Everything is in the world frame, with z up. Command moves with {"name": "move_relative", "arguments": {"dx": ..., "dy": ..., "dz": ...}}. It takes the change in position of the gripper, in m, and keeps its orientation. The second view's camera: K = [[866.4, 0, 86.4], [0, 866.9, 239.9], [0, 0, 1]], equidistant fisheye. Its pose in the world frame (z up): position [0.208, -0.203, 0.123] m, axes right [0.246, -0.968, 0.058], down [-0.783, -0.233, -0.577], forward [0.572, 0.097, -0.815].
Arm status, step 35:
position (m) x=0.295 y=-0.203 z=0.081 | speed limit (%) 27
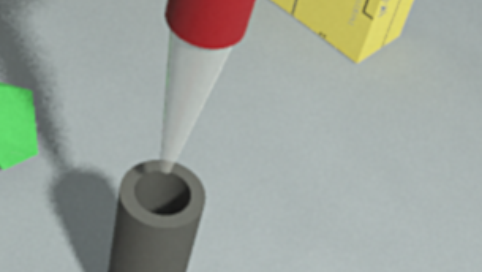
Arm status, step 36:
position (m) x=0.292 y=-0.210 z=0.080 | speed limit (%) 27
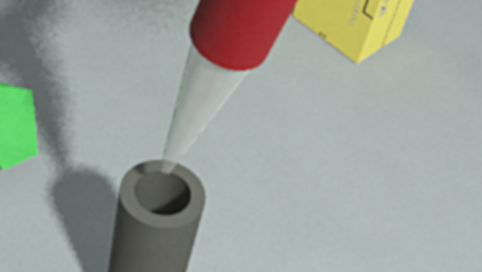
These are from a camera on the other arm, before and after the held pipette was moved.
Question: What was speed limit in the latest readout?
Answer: 27%
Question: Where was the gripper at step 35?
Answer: x=0.295 y=-0.203 z=0.081
